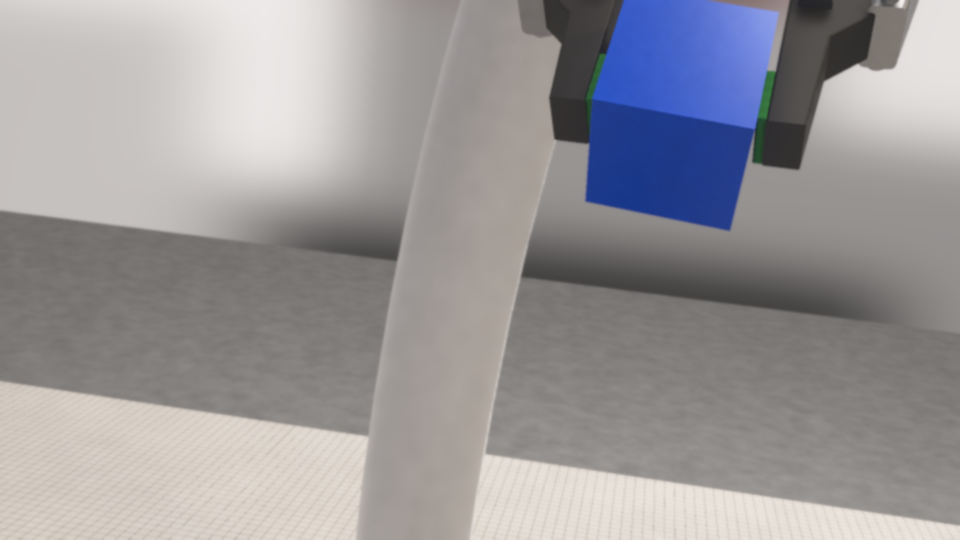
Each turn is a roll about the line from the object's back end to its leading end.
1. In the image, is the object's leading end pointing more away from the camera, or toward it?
toward

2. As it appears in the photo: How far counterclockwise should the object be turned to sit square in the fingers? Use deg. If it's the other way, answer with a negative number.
6
